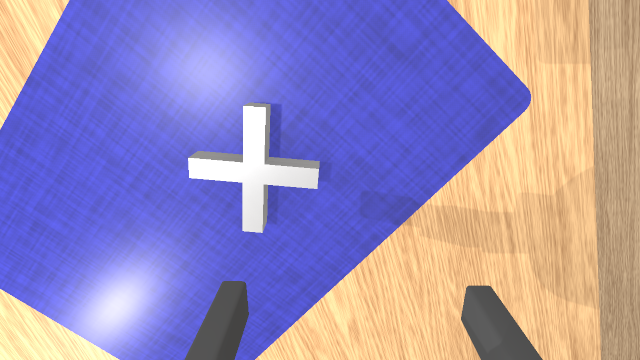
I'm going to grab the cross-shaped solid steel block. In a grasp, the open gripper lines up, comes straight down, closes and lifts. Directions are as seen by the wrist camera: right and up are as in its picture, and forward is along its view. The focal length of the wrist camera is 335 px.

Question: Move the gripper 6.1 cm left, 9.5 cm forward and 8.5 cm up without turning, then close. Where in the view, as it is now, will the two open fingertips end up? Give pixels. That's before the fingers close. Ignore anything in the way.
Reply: [187, 121] and [309, 122]

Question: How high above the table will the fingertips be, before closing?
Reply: 0.7 cm

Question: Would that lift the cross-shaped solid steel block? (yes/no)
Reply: yes
